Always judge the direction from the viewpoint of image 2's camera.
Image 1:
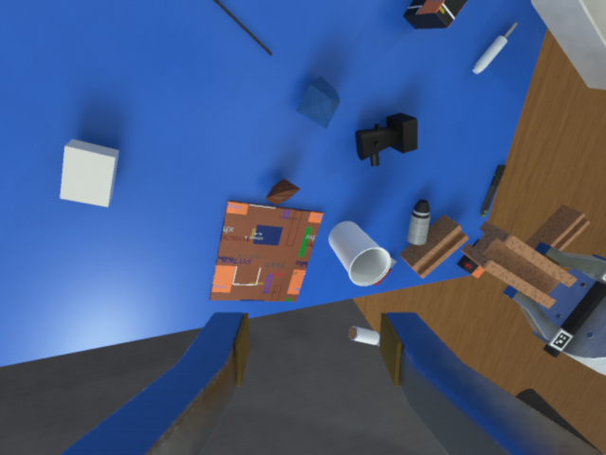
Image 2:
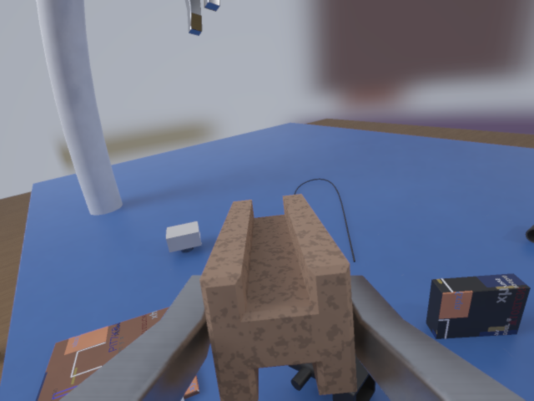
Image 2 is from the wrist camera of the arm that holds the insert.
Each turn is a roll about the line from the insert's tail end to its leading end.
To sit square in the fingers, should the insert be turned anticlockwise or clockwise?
Clockwise
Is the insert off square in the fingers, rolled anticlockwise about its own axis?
Yes
